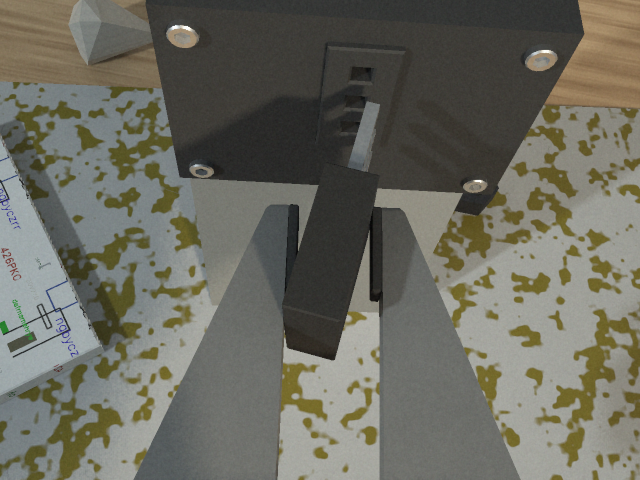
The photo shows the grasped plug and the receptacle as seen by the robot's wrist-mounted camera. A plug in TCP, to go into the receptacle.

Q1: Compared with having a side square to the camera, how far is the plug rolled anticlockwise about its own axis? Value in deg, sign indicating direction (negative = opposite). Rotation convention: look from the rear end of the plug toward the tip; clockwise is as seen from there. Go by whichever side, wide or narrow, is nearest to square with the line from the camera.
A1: 4
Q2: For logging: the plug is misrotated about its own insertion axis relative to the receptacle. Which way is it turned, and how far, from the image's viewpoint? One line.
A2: counterclockwise 3 degrees
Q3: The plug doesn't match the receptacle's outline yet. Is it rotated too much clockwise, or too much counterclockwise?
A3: It's rotated too much counterclockwise.
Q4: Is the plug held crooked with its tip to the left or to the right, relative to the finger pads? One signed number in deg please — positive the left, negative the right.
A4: -14
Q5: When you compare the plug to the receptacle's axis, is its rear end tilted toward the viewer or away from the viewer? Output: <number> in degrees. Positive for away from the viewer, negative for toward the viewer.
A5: 3
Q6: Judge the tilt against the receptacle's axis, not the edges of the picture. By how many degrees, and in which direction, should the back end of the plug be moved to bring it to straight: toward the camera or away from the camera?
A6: 3°, toward the camera
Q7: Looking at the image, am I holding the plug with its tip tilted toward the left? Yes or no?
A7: No
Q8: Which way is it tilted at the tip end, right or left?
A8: right
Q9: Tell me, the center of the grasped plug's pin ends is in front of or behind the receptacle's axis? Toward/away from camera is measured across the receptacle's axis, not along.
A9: behind
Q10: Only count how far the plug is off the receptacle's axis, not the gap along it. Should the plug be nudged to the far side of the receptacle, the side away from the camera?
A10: No
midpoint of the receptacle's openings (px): [356, 103]
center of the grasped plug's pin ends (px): [369, 131]
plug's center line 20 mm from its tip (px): [341, 226]
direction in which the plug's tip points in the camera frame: [0.26, -0.89, 0.38]
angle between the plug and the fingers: 14°
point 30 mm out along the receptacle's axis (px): [357, 247]
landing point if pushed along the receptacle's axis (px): [368, 106]
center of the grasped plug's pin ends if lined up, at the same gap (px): [356, 128]
